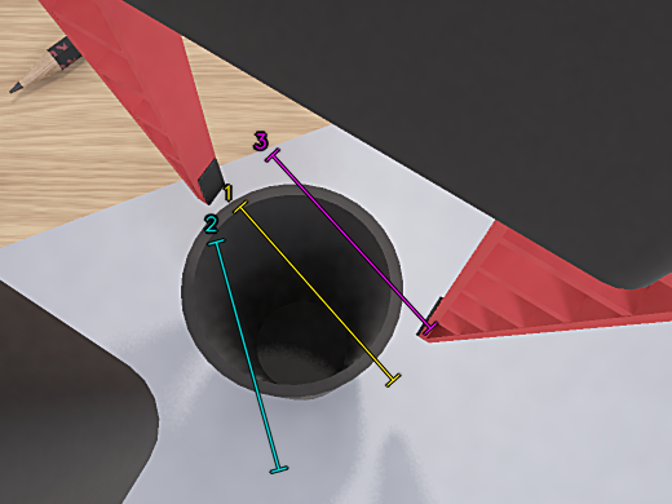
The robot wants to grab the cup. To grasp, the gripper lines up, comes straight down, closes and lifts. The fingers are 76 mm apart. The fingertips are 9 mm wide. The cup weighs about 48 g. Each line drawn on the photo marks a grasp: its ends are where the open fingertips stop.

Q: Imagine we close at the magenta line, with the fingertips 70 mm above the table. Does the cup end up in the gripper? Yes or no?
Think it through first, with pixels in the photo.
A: Open fingertips: [272, 155] and [430, 328]
Way in: clear.
The fingers overlap it by 16 mm from their tips.
They only catch its edge, so the first finger pushes it aside.
Answer: No
